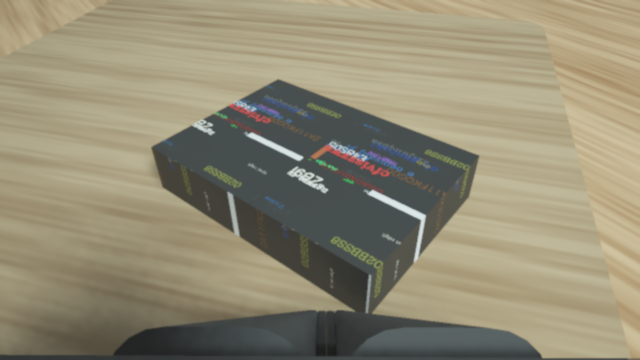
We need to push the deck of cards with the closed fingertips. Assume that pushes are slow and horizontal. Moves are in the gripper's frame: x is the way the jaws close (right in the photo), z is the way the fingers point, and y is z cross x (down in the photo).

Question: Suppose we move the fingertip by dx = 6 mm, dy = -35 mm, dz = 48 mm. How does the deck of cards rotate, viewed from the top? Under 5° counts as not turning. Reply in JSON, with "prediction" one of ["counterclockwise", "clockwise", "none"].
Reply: {"prediction": "counterclockwise"}
